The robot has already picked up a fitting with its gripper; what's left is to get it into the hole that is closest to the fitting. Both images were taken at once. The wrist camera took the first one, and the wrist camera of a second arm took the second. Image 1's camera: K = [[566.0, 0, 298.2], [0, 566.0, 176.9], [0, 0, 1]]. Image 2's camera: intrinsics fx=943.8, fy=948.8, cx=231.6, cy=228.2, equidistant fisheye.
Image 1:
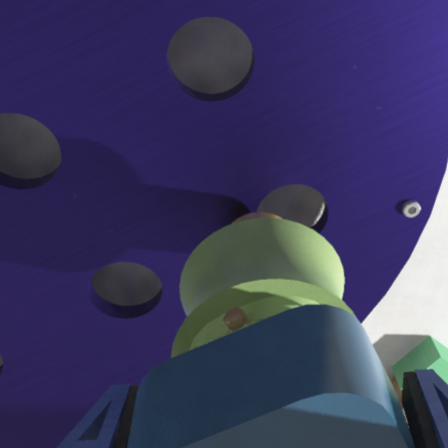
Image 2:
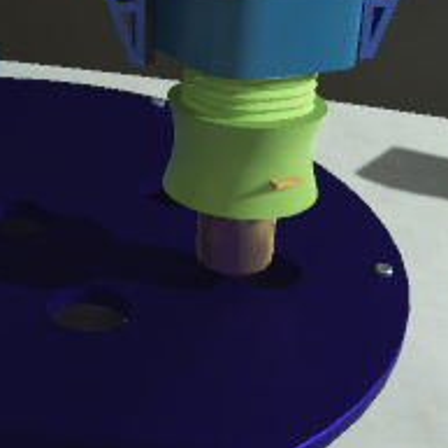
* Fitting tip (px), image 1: (259, 242)
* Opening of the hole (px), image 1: (292, 216)
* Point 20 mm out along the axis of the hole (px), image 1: (303, 256)
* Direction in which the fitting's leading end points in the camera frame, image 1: [-0.11, -0.44, 0.89]
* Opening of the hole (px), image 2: (264, 268)
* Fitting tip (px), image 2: (233, 256)
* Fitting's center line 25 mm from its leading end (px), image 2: (241, 172)
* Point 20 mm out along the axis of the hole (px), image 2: (275, 205)
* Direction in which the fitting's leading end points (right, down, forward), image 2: [-0.08, 0.89, 0.44]
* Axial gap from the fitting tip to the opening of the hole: 6 mm
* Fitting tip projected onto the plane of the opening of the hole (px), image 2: (230, 275)
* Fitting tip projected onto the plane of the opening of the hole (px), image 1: (257, 230)
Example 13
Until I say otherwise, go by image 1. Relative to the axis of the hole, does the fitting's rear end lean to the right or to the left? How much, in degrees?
Left, 2°
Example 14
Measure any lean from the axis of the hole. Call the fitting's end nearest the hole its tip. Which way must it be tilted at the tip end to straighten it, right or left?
left
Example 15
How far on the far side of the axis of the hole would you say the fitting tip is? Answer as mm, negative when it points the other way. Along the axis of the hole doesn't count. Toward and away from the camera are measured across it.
2
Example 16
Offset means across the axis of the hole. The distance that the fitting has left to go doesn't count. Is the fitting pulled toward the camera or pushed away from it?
pushed
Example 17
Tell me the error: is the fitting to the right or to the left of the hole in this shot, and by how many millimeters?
To the left, 11 millimeters
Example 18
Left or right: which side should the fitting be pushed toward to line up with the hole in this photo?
right
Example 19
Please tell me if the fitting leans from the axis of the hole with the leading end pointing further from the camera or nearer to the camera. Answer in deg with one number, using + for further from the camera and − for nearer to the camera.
3
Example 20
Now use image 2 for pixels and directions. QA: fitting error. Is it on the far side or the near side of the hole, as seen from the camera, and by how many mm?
Near side, 7 mm
